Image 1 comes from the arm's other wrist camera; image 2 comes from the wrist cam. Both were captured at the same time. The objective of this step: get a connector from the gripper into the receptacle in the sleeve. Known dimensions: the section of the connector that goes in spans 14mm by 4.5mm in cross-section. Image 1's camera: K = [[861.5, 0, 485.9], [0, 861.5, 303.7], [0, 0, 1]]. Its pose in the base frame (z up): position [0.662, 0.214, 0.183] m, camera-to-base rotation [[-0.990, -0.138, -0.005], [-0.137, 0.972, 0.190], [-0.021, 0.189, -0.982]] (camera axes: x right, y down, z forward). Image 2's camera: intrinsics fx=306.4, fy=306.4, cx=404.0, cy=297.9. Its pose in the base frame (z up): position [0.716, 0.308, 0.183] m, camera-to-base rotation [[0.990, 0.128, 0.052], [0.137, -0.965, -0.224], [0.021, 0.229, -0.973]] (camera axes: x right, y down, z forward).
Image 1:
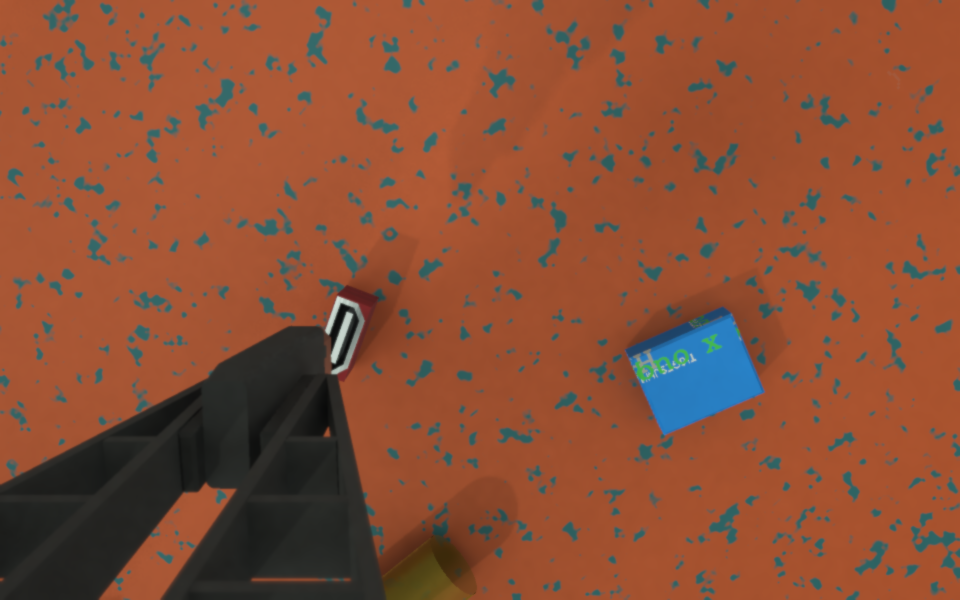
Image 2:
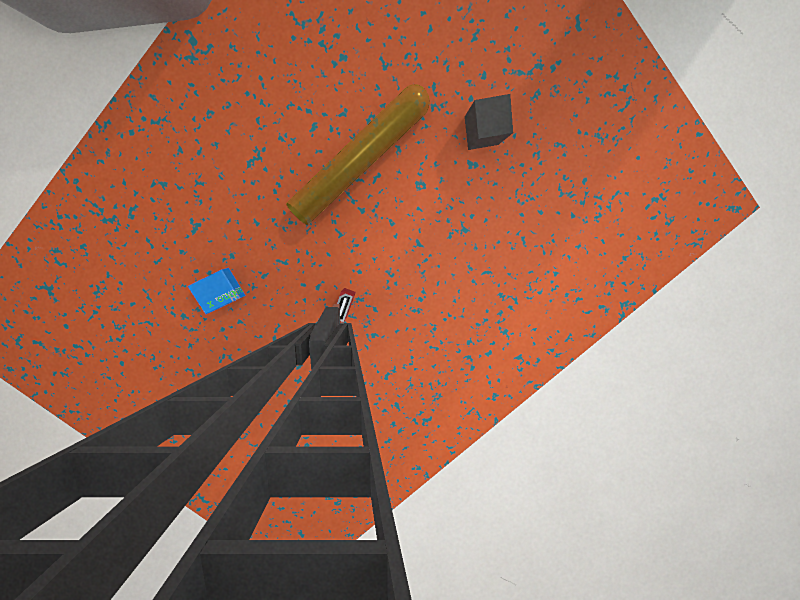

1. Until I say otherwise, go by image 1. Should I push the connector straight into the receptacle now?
Not yet. Tilt the connector's back end 3° to the right and 3° toward the bottom of the picture, pivoting on its tip. Roll it 21° clockwise, as seen from its back end. Then slide it straight in.
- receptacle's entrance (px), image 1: (340, 338)
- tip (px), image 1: (319, 363)
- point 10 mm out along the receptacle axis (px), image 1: (330, 350)
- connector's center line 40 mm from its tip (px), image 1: (241, 423)
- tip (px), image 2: (335, 317)
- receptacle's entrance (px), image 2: (342, 307)
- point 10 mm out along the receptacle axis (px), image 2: (339, 312)
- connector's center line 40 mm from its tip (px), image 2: (321, 351)
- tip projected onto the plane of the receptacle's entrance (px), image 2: (342, 307)
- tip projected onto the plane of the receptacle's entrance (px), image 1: (339, 338)
